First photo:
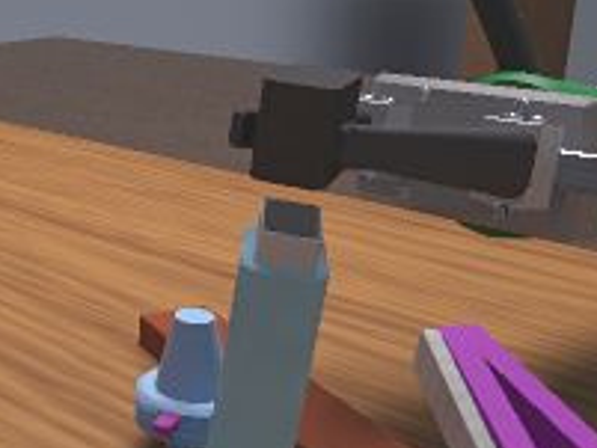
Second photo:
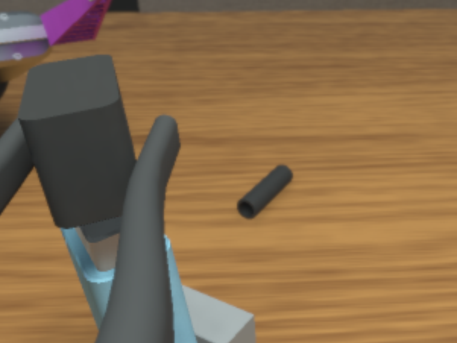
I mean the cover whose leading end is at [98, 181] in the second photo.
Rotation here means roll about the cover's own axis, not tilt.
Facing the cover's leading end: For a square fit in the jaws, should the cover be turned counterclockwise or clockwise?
Counterclockwise

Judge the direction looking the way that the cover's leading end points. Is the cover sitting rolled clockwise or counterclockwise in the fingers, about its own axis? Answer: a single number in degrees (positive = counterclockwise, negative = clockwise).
22

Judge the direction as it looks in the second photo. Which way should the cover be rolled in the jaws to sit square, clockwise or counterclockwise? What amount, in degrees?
22° clockwise
